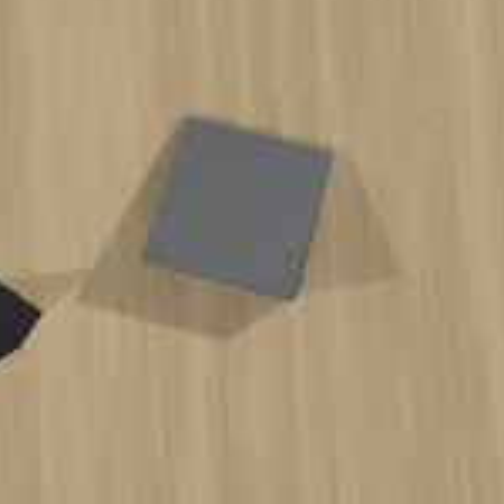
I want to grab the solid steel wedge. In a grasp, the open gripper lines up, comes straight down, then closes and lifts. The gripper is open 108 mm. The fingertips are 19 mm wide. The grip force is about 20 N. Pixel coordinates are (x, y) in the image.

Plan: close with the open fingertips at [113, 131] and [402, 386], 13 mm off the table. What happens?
It slips out of the fingers as they lift.
